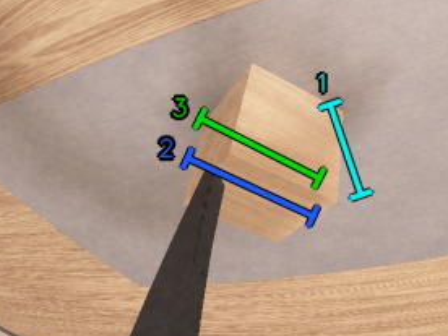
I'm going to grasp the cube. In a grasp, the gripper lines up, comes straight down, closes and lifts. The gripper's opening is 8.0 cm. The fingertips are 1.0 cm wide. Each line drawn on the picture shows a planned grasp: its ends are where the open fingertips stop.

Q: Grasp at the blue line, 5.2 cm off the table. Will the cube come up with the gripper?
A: Yes.
